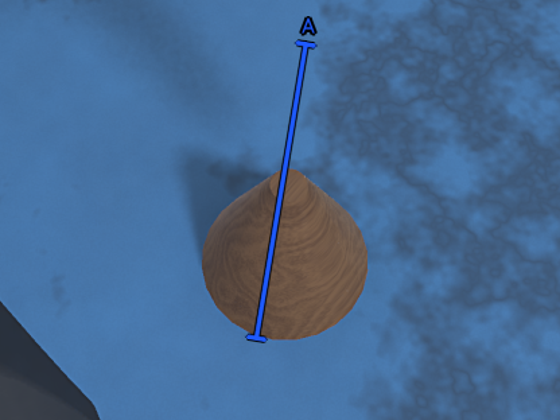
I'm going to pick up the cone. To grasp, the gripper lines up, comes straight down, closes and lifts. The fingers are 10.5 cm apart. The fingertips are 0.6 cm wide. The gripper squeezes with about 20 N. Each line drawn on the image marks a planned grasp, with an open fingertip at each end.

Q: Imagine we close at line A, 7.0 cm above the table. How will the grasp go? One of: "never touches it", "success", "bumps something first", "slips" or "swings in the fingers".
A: never touches it
